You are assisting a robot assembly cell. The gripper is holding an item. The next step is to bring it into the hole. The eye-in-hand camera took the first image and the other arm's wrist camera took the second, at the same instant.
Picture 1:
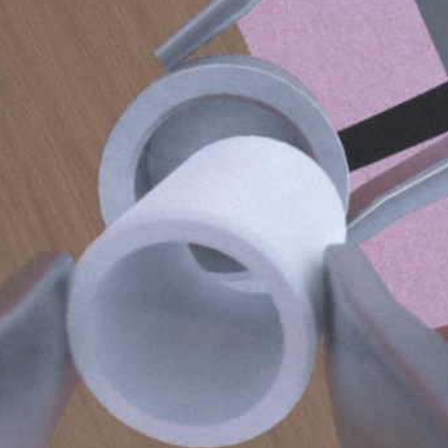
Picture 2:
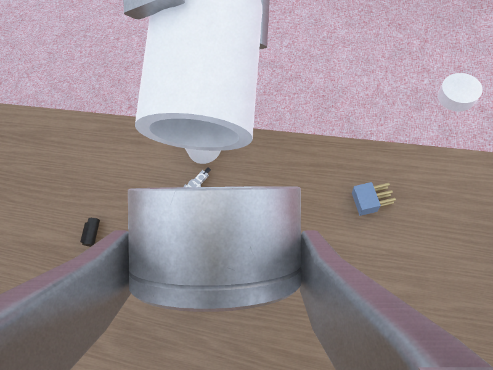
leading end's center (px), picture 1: [252, 226]
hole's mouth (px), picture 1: [224, 190]
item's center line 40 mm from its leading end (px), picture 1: [200, 311]
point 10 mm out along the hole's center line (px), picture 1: [222, 202]
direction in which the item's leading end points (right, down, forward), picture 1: [0.14, -0.24, 0.96]
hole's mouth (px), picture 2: [215, 187]
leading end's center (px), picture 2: [194, 134]
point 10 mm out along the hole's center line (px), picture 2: [215, 158]
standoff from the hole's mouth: 18 mm
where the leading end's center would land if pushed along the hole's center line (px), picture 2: [195, 187]
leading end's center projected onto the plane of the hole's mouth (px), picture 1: [253, 203]
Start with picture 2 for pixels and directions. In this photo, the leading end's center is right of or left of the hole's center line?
left
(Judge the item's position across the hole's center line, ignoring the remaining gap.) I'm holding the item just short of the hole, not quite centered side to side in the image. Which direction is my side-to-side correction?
Rightward.
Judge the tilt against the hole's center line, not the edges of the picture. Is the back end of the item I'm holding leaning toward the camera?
No.
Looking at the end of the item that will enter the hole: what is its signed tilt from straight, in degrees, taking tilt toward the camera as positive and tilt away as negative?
9.9°
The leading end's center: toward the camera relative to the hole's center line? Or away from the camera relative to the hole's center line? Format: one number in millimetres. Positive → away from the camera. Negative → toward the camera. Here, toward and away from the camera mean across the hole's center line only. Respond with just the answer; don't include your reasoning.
-3
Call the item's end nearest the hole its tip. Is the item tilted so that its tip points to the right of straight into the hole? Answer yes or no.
no
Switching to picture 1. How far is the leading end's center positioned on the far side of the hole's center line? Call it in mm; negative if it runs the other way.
3
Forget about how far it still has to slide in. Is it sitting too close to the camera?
No
